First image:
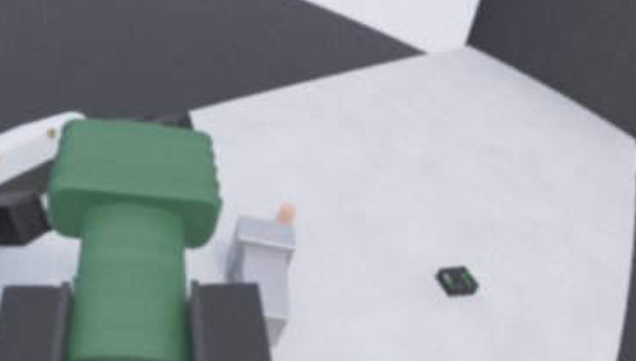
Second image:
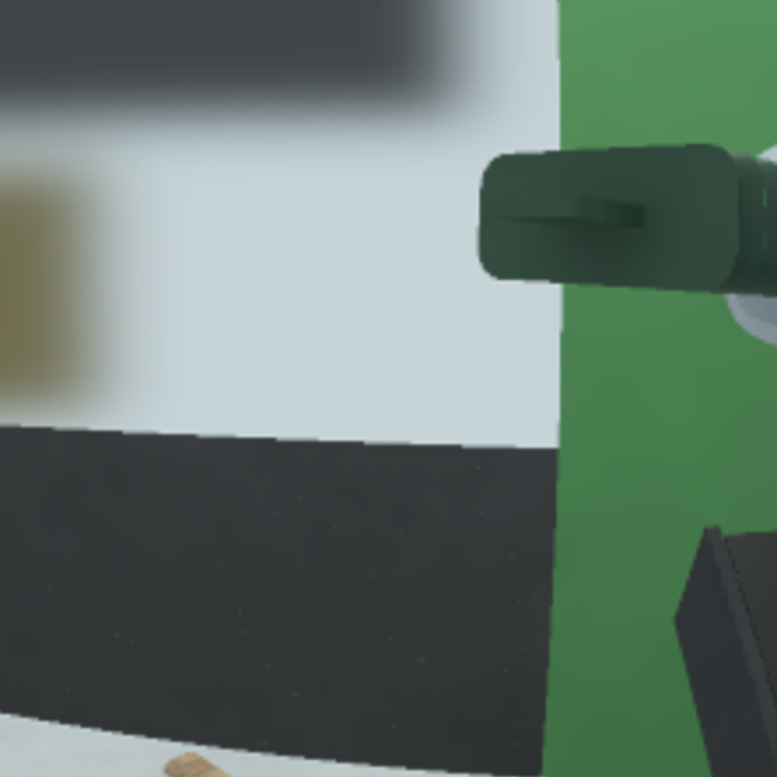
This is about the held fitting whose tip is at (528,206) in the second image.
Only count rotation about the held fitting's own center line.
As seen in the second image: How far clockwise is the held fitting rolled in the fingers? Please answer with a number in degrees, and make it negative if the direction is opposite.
-9

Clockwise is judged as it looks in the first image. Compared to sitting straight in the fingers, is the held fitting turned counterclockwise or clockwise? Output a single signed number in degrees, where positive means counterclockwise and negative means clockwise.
-9

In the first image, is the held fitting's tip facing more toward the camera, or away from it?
Away

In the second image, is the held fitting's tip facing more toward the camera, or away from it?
Toward
